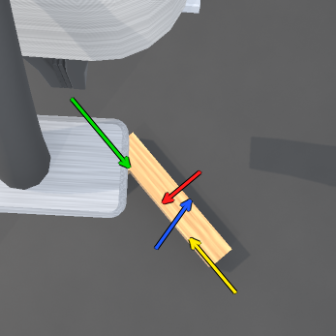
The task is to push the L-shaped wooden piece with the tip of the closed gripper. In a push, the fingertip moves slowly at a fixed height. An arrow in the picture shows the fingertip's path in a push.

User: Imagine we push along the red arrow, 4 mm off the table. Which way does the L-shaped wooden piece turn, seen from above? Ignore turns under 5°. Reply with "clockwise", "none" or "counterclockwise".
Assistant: clockwise
